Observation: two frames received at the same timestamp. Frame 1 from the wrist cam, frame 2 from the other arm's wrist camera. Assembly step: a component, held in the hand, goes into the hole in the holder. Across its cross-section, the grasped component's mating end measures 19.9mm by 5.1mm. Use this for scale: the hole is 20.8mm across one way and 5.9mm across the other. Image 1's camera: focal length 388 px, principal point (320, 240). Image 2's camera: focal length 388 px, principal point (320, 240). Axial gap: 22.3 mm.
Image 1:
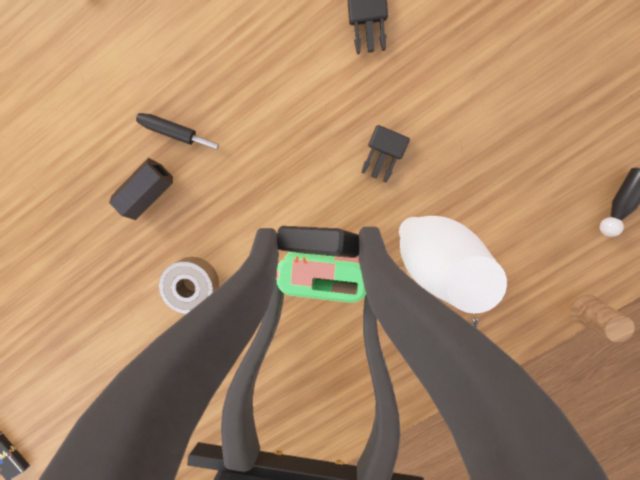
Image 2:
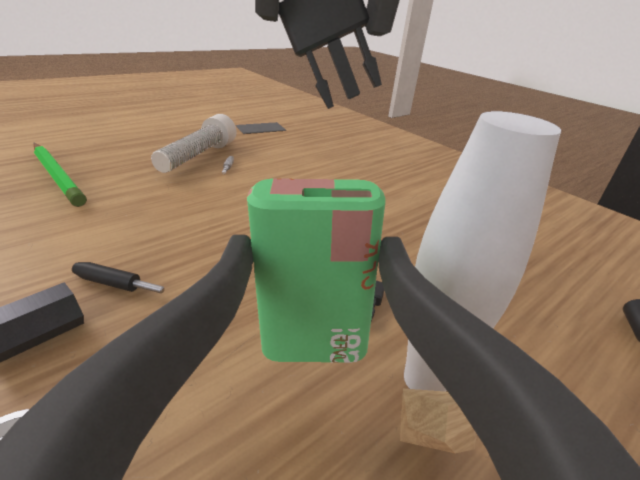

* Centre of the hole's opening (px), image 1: (334, 286)
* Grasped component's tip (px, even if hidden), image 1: (350, 248)
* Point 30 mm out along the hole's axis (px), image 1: (329, 309)
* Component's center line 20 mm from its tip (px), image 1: (325, 243)
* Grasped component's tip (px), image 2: (354, 97)
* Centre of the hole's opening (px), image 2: (337, 192)
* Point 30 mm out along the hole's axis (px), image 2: (341, 86)
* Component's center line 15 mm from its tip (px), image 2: (335, 48)
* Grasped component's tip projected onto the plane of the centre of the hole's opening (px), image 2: (350, 164)
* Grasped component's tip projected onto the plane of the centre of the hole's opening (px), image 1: (351, 238)
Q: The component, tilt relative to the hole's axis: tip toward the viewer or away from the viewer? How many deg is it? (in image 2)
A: Toward, 12.3°
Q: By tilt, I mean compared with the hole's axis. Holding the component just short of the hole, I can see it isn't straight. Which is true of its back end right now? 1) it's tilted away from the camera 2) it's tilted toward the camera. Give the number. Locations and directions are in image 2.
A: 1
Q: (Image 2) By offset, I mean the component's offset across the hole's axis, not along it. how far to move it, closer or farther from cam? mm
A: closer, 22.7 mm
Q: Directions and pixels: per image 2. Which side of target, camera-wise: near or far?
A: Far.
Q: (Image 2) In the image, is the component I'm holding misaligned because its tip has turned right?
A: Yes
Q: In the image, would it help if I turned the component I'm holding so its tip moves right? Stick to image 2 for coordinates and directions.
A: No
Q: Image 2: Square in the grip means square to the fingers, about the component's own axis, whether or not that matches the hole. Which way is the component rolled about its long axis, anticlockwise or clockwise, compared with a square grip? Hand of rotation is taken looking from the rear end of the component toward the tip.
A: Clockwise
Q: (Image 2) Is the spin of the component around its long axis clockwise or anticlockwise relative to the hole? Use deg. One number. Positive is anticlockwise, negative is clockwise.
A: +3.5
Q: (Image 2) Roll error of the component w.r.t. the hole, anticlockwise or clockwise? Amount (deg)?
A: Anticlockwise, 3.5°
